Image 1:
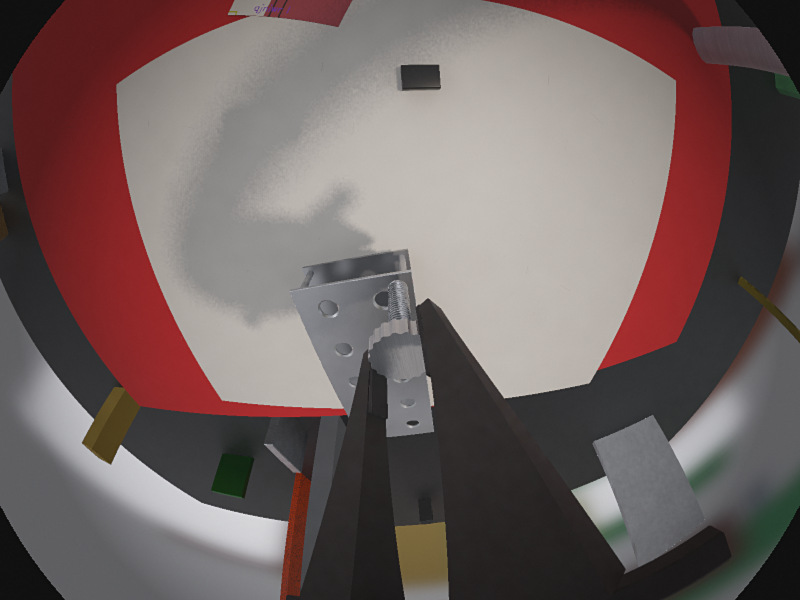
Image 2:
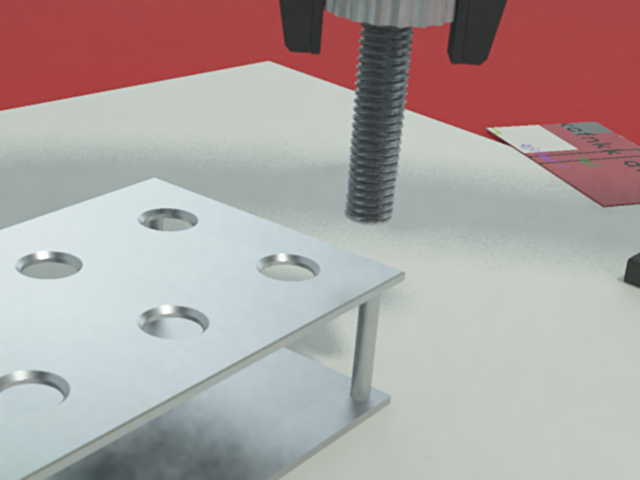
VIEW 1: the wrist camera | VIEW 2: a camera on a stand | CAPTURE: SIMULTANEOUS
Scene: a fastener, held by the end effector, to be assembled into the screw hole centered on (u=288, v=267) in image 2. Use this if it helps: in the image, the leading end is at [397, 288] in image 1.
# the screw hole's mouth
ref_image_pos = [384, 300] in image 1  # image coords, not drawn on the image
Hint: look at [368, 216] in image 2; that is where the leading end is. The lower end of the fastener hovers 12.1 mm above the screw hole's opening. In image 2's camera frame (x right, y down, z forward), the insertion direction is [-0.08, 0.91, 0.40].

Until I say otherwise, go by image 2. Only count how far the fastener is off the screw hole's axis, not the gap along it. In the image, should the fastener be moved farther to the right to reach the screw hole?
No
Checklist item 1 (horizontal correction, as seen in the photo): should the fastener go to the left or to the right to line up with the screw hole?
Left
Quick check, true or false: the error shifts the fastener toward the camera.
False
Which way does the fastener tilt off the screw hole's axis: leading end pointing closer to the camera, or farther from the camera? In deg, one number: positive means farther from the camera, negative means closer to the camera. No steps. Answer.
0.0
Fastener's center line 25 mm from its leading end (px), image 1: [399, 313]
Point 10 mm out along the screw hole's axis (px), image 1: [384, 309]
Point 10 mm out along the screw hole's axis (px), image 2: [291, 227]
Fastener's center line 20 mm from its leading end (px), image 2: [376, 134]
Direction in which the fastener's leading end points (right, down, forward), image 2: [-0.08, 0.91, 0.40]
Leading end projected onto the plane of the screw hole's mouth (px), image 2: [363, 263]
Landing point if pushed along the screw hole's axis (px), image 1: [397, 278]
